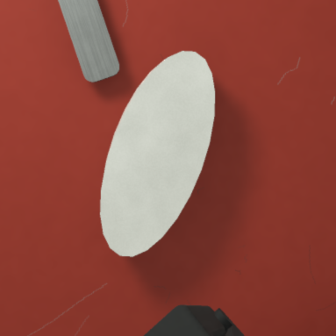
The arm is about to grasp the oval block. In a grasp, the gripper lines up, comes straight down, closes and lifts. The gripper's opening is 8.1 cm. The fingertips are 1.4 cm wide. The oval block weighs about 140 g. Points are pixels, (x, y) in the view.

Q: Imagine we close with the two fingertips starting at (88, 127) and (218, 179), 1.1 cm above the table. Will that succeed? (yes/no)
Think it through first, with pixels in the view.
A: Way in: clear.
The fingers overlap it by 2.1 cm from their tips.
Width at the pads: 5.0 cm
Once gripped, the pads press on it head-on.
Weight: about 140 g
Center of mass: (156, 150), 0.2 cm horizontally from the middle of where it's gripped
The pads can hold that.
Answer: yes
